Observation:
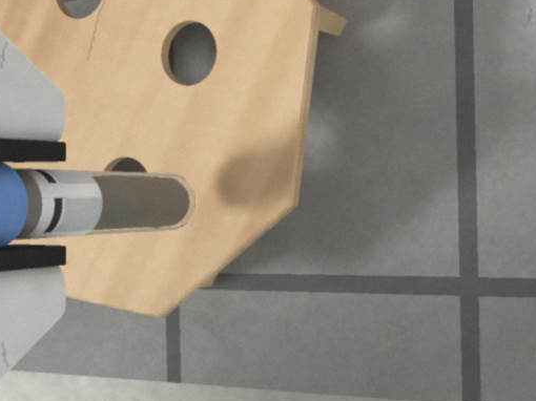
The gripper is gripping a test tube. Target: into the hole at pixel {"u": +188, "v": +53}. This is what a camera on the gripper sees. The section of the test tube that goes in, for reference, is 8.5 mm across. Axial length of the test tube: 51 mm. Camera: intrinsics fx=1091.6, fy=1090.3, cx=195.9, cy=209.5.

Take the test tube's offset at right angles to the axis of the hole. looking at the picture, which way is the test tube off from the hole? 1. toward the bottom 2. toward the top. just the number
1
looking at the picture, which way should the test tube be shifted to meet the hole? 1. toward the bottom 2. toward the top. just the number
2
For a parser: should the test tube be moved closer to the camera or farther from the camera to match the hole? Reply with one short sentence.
It should be moved farther from the camera.
